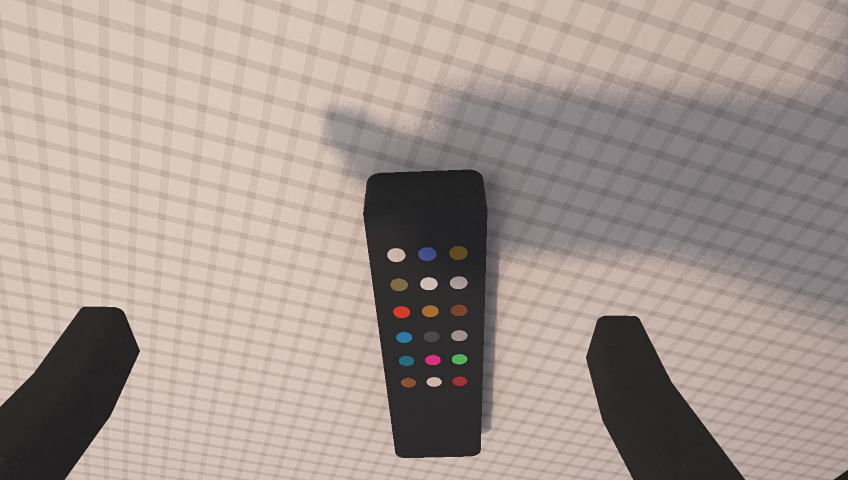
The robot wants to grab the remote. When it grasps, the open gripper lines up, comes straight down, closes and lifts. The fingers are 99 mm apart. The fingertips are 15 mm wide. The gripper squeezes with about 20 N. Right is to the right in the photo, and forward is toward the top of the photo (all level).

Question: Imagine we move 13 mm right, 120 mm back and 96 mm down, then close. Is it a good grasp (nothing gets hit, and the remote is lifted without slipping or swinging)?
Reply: Yes
